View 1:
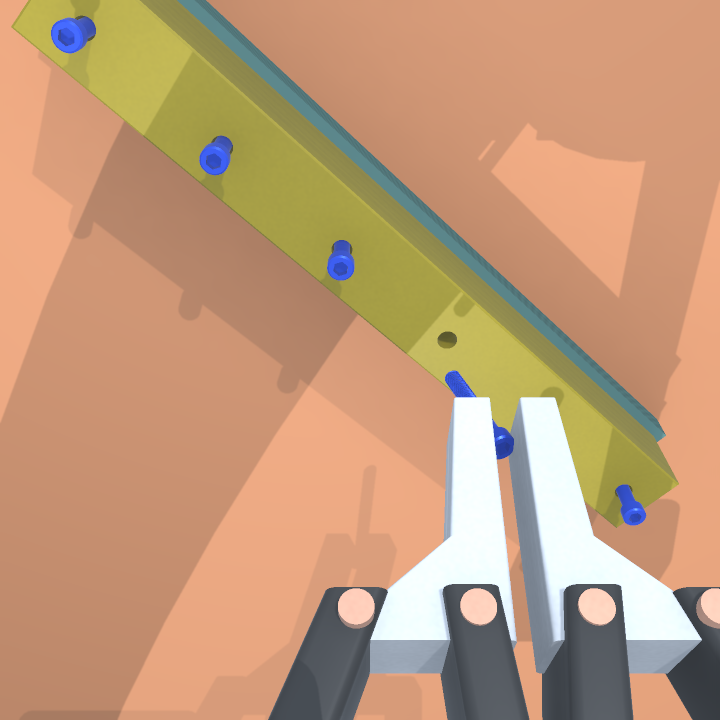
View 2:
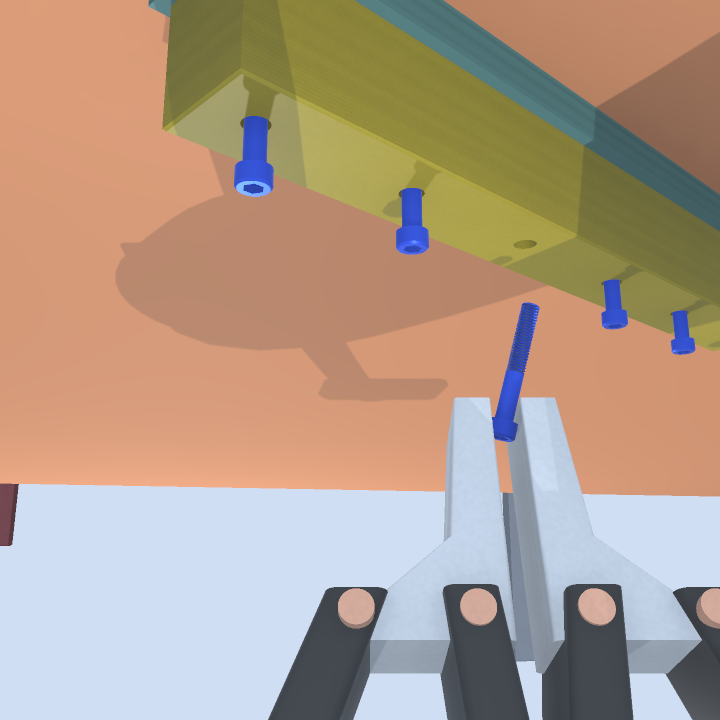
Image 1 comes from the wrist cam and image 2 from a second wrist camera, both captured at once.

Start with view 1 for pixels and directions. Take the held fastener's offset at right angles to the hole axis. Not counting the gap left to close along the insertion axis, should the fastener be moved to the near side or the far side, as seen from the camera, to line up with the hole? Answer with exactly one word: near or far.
near
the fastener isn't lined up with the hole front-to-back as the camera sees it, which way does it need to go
forward, toward the camera
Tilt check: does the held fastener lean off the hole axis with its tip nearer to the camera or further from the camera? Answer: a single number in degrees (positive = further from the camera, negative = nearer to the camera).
-3
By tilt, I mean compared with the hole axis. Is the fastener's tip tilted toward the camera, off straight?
Yes.
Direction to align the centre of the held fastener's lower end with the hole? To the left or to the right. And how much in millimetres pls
0 mm
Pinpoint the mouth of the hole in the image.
[447, 340]
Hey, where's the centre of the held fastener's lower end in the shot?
[452, 377]
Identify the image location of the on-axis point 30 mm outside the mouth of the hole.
[464, 430]
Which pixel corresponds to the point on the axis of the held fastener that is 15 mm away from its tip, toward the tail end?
[484, 423]
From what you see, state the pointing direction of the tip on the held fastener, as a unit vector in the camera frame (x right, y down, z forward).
[-0.27, -0.49, 0.83]
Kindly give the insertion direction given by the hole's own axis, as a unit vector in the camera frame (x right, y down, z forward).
[0.00, -0.50, 0.86]
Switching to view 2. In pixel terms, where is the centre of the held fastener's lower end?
[530, 305]
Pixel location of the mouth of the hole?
[525, 244]
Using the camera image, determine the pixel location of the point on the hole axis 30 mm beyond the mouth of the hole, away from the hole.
[534, 423]
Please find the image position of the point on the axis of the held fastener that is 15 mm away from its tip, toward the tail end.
[510, 394]
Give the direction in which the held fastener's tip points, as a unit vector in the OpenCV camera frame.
[0.27, -0.93, 0.24]
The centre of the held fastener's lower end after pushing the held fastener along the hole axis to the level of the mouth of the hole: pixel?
[527, 240]
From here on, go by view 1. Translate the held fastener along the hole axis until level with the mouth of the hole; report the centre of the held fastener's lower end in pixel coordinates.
[446, 346]
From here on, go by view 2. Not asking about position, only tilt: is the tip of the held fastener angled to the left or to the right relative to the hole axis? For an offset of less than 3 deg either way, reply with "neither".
Right
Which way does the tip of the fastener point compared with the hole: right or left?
Right
